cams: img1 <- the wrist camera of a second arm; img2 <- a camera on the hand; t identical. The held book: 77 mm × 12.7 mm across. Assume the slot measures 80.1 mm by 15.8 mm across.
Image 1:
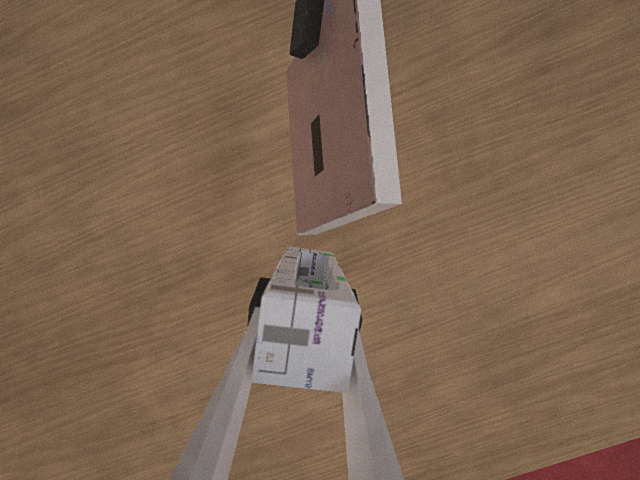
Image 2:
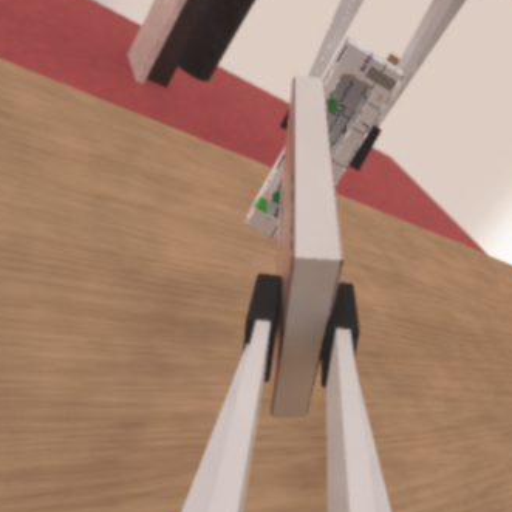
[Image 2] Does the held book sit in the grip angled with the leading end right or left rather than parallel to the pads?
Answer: Left

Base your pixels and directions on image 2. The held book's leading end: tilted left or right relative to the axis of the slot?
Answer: Left

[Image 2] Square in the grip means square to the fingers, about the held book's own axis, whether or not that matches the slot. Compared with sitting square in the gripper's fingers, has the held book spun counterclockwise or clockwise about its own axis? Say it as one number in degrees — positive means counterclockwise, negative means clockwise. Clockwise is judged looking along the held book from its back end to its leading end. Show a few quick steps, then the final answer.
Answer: Across its leading end, its midline runs from (286, 157) to (311, 159)
Square in the fingers, that would run from (286, 157) to (311, 159)
So it's rolled about 0°
=> 0

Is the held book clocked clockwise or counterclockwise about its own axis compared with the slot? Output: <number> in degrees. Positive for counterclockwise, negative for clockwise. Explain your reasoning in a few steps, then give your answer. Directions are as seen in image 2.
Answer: Across its leading end, its midline runs from (286, 157) to (311, 159)
Matched to the slot, that would run from (287, 153) to (309, 163)
So it's rolled about 22° counterclockwise
=> +22

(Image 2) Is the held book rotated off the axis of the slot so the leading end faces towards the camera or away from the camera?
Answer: Towards
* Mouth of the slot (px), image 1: (314, 265)
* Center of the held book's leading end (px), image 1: (337, 223)
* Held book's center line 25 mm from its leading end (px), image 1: (333, 170)
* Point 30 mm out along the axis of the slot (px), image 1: (323, 201)
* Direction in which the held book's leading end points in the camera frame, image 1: [0.07, 0.99, -0.11]
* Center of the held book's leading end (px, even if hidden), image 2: (298, 158)
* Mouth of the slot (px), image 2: (316, 153)
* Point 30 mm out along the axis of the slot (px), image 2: (314, 173)
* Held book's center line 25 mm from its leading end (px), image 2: (299, 193)
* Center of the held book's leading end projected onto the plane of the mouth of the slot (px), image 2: (301, 145)
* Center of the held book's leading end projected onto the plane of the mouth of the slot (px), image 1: (331, 267)

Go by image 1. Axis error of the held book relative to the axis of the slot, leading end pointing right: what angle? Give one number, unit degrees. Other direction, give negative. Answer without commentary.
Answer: +13

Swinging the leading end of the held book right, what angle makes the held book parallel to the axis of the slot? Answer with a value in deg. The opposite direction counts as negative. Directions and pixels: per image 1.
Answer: -13
